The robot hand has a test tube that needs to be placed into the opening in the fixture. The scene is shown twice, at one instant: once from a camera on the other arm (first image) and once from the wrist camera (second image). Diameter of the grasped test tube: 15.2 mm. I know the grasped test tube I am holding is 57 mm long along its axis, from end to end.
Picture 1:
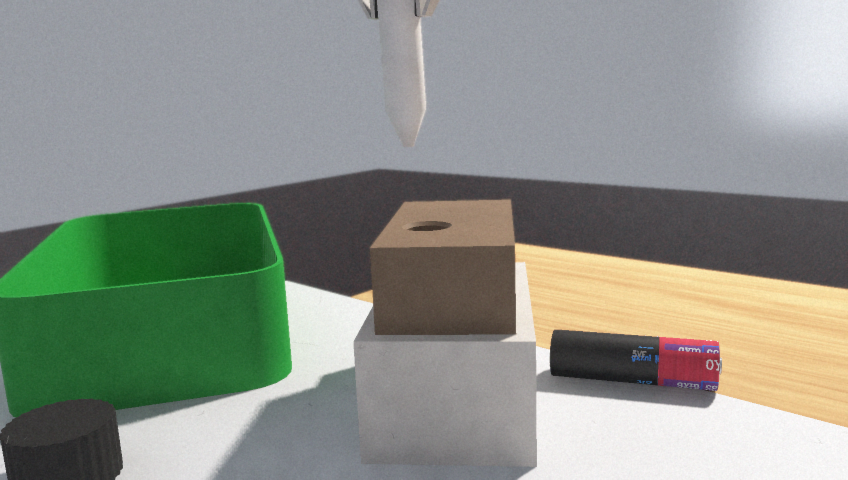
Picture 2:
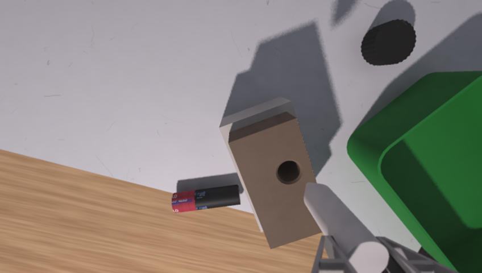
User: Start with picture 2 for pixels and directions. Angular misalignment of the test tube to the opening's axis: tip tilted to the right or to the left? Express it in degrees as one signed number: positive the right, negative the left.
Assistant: -2
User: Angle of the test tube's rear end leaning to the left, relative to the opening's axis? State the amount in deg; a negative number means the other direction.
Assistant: -2
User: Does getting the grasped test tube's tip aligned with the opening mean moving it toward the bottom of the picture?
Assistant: yes
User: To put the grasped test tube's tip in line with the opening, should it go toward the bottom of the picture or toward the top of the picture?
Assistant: down
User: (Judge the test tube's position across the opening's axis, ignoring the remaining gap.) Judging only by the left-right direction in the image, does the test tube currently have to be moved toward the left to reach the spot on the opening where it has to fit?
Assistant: Yes
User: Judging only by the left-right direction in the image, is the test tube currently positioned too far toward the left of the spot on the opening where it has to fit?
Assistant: No
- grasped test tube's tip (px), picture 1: [408, 146]
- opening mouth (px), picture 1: [427, 225]
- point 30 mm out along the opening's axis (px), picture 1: [423, 148]
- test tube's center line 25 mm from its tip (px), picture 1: [403, 78]
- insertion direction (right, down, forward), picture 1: [0.04, 0.98, 0.22]
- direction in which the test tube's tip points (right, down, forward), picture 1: [0.07, 0.97, 0.21]
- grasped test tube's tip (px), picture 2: [309, 185]
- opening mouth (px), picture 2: [289, 172]
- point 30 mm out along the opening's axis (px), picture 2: [301, 192]
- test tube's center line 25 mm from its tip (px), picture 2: [327, 209]
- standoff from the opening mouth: 31 mm
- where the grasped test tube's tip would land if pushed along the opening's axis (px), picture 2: [295, 165]
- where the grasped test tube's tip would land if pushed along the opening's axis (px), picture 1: [412, 228]
